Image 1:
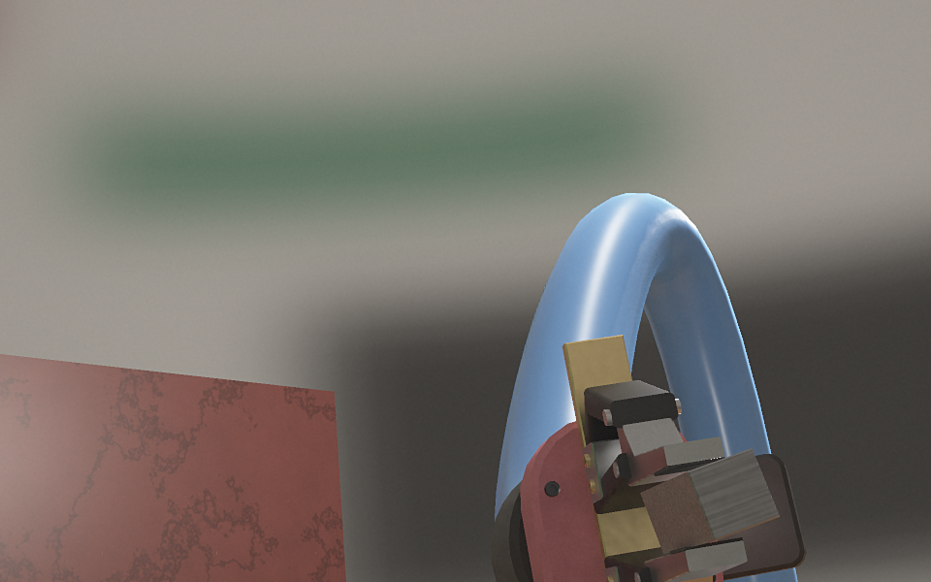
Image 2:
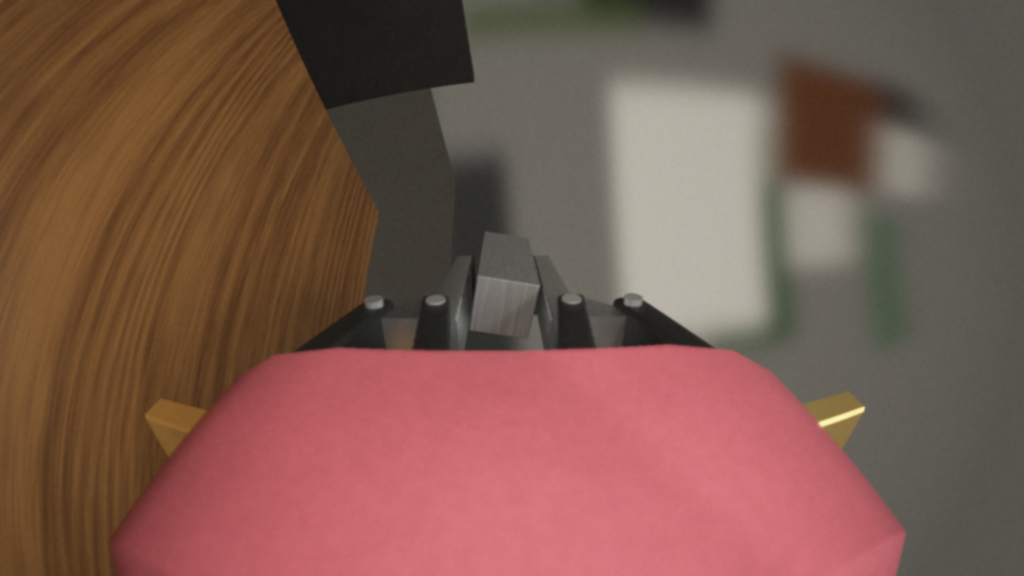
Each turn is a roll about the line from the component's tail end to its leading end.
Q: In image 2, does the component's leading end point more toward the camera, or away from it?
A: away
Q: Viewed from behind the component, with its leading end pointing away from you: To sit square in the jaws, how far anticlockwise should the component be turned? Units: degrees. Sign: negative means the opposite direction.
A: 10
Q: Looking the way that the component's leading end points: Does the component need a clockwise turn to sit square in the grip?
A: no
